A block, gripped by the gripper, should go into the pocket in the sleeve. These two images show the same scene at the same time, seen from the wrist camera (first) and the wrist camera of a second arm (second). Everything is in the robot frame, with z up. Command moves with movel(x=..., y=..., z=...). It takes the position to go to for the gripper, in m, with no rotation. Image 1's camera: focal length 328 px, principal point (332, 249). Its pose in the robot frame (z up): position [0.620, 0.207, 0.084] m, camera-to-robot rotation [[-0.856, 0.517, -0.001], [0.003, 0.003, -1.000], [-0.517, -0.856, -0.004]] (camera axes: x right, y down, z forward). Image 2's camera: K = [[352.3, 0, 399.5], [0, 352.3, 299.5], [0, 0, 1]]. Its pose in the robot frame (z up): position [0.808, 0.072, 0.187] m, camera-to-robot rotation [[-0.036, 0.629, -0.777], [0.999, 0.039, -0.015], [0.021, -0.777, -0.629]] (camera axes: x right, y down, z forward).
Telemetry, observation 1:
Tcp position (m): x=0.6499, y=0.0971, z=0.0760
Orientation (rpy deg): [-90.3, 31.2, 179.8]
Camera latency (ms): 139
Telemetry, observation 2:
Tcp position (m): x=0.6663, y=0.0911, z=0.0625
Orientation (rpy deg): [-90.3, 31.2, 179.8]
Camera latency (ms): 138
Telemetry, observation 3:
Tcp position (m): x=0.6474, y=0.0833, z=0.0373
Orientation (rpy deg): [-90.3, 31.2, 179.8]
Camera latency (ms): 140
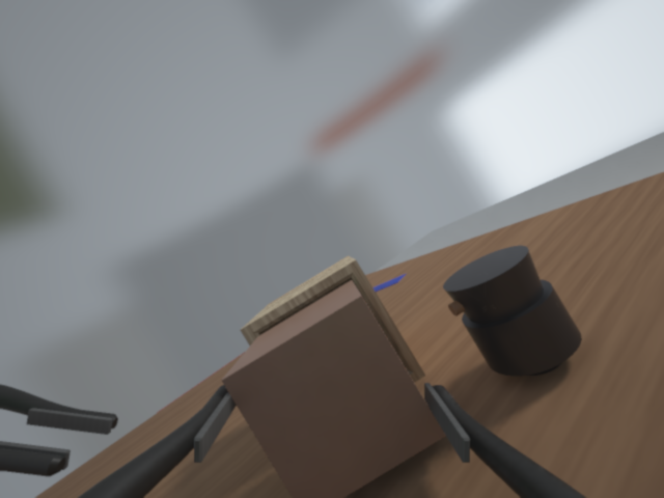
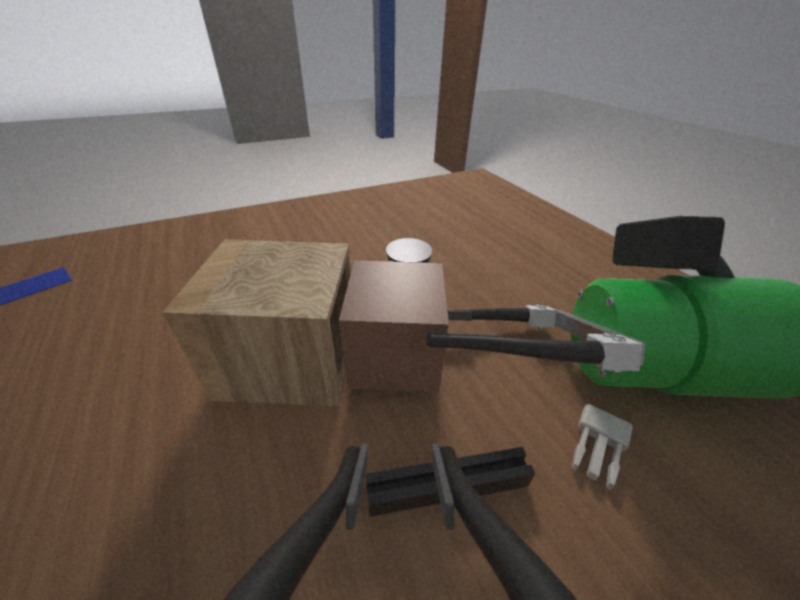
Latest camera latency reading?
140 ms
